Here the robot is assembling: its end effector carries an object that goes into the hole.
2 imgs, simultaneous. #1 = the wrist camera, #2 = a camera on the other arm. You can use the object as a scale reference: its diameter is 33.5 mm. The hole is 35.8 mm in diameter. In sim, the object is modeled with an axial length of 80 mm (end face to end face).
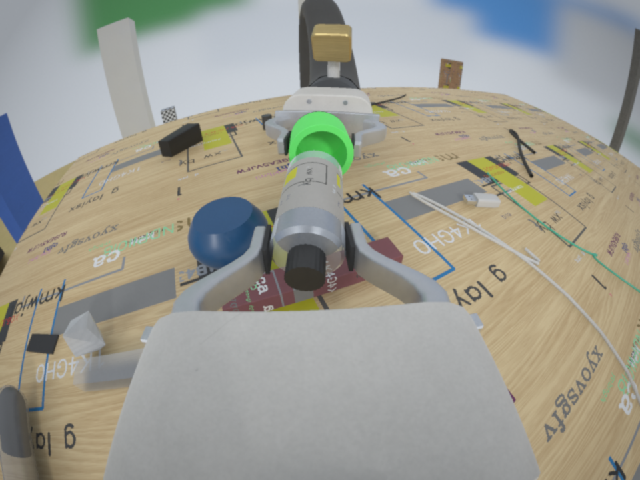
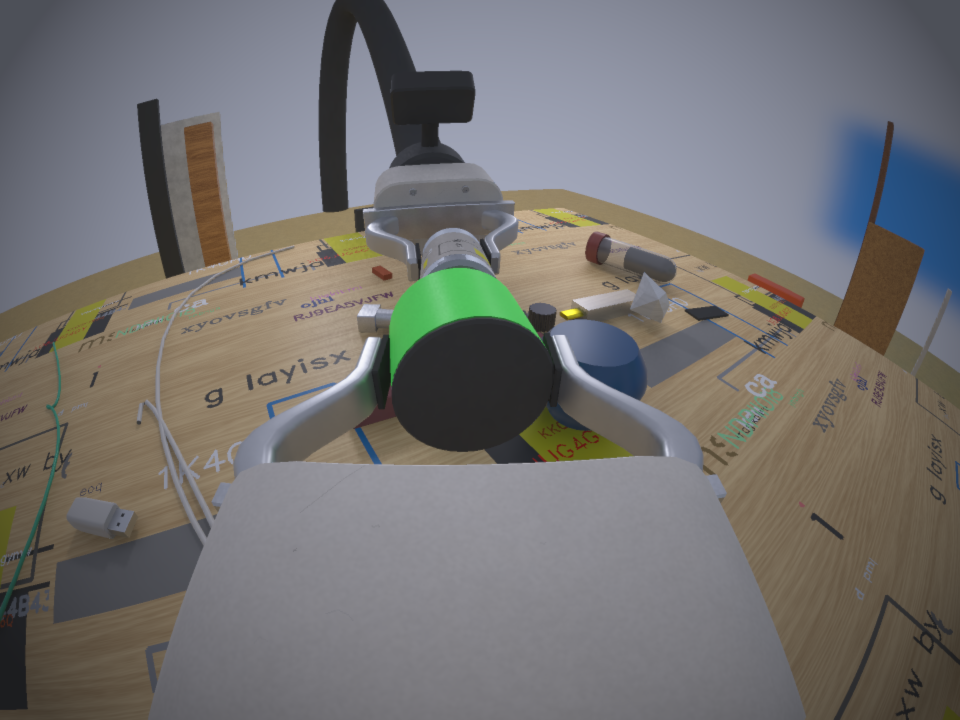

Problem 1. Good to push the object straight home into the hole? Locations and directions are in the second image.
Not yet. Swing the object's back end 4° left and 5° towards the camera, pivoting on its leading end. Shift the object 0.005 m left and 0.003 m towards the camera. Then guide it straight in.
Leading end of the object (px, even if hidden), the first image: [314, 173]
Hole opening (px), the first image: [321, 155]
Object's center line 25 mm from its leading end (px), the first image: [312, 197]
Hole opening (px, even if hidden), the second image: [455, 329]
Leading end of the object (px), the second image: [460, 300]
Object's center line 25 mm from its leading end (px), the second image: [456, 281]
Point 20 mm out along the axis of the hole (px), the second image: [447, 304]
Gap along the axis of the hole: 0.025 m
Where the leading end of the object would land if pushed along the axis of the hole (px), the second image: [471, 330]
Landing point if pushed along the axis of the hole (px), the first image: [313, 156]
